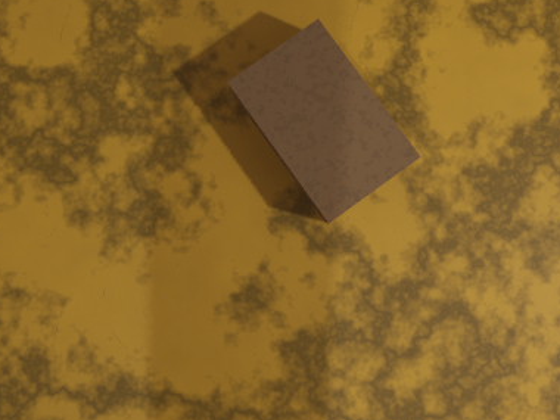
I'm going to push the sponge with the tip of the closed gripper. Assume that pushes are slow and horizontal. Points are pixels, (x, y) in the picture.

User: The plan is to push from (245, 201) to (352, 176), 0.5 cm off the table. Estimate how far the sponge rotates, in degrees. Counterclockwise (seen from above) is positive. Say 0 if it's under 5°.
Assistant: 36
